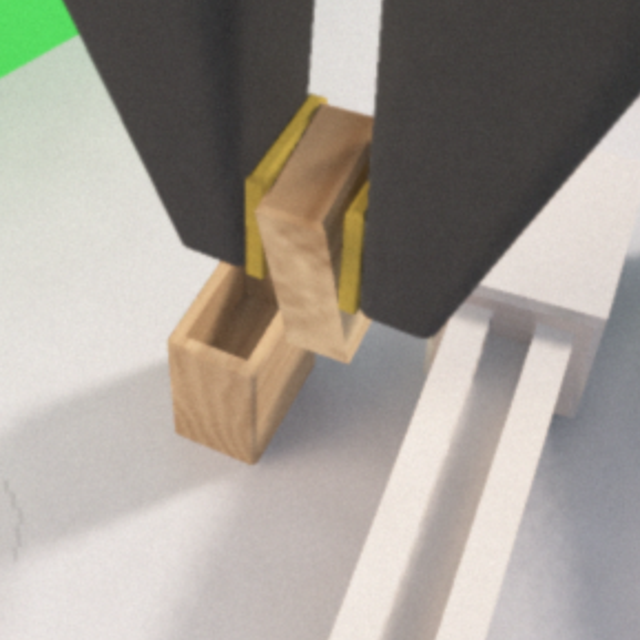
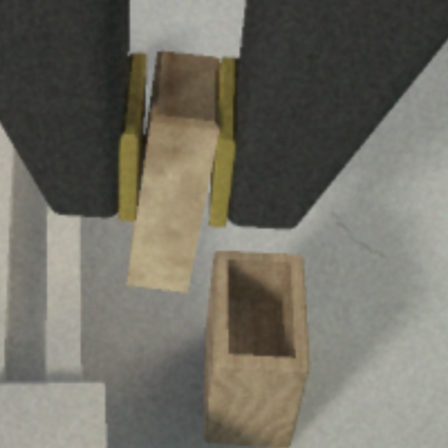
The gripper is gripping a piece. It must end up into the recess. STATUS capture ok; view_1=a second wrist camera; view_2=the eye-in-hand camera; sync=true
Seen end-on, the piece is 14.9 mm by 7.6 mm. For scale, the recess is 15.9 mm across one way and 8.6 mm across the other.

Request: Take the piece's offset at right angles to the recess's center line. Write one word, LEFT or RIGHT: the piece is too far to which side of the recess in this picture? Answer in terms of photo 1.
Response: RIGHT
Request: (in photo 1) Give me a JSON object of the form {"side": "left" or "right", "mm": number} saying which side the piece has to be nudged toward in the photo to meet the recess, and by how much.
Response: {"side": "left", "mm": 12.1}
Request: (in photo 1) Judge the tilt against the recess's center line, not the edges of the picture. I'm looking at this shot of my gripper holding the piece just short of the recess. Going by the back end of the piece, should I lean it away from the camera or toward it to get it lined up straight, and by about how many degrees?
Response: Away from the camera, 7°
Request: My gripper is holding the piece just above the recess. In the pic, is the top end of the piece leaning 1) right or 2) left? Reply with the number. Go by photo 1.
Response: 2
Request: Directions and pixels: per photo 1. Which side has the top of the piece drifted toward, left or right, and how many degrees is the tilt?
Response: Left, 8°
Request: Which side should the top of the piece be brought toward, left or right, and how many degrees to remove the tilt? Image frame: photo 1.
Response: Right, 8°
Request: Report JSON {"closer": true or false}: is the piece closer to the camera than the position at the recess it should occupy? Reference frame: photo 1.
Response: {"closer": true}
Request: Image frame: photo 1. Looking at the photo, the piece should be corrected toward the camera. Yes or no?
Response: No
